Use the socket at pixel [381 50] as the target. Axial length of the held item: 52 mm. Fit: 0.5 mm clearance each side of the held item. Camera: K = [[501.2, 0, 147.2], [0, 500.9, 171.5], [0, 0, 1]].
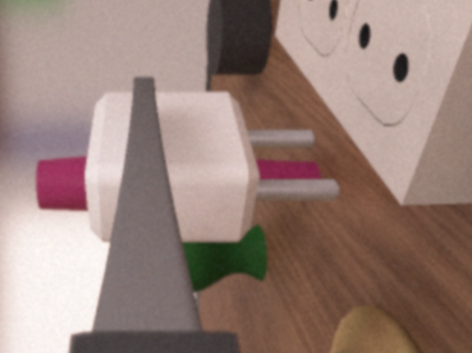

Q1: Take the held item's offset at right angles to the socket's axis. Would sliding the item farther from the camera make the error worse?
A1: No
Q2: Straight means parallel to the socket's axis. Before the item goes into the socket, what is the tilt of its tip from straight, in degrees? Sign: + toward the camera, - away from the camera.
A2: +3°
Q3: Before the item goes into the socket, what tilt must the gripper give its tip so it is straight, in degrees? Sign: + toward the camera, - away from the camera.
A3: -3°
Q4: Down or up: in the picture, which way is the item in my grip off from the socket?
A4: down
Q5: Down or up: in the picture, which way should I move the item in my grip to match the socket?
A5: up
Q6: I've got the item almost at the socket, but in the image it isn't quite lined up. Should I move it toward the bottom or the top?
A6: top
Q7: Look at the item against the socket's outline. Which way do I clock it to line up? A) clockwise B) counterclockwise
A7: B
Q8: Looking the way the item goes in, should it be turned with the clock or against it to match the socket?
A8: Against it
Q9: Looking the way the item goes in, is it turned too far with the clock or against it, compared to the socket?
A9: With it
